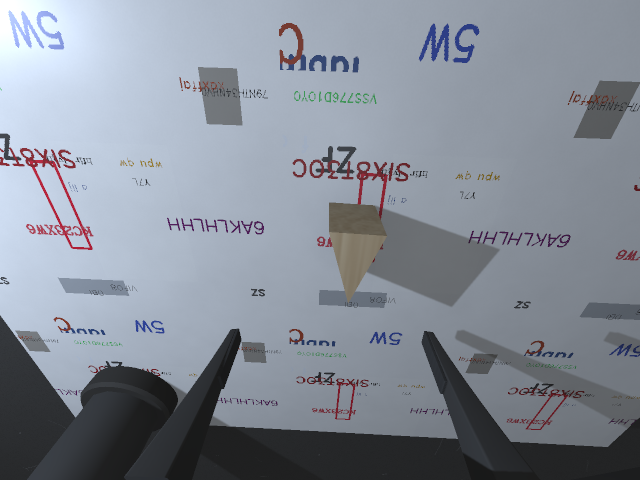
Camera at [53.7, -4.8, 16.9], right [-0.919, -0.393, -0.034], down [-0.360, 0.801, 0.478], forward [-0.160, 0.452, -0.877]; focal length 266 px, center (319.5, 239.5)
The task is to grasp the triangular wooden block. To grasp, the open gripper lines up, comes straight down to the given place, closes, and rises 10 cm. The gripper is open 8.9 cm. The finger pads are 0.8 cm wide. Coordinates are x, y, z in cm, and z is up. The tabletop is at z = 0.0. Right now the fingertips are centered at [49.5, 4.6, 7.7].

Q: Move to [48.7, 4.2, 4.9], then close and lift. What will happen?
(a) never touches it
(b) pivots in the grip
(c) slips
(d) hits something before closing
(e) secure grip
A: a

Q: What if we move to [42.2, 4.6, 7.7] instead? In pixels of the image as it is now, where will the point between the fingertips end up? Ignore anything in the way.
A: [455, 376]

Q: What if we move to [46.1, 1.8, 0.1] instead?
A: [389, 240]

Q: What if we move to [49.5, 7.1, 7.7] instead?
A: [310, 365]

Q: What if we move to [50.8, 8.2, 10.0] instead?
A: [273, 415]
